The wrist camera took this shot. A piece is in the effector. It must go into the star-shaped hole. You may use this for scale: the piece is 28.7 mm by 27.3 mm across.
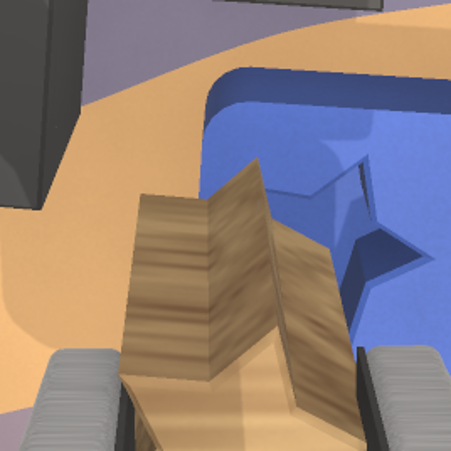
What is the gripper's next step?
Twist the piece 4° clockwise, as seen from its back end. Shift the piece 14.8 mm right and 5.8 mm to the far side. Then slide it straight in.

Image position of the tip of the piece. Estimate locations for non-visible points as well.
(225, 247)

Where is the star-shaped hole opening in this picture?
(324, 251)

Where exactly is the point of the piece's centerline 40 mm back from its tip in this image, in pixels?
(231, 393)

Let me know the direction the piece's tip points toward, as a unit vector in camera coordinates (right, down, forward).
[0.01, -0.23, 0.97]

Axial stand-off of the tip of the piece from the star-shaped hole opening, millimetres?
9.6 mm

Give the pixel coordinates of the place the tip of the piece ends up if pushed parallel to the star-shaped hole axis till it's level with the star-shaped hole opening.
(226, 222)
